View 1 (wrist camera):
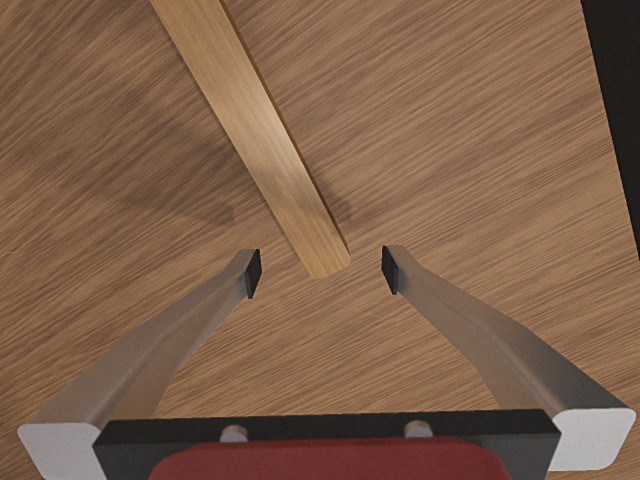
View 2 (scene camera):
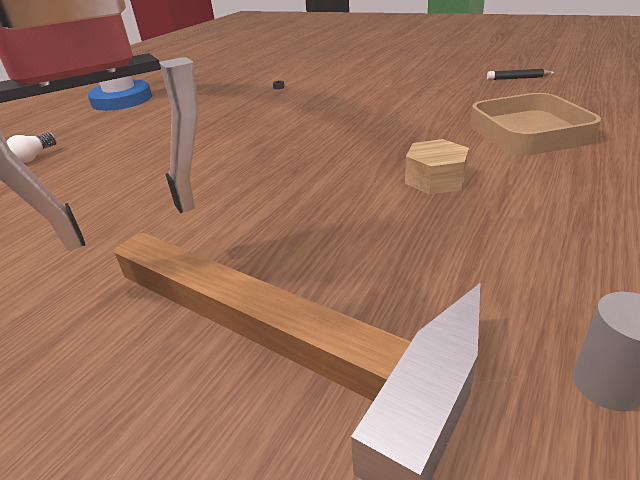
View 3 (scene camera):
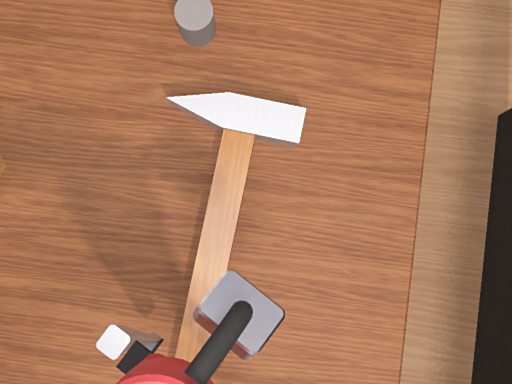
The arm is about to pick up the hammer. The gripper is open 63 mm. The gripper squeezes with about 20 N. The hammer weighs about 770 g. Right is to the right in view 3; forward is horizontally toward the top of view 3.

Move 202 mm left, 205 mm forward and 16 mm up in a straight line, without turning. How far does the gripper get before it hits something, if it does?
All the way
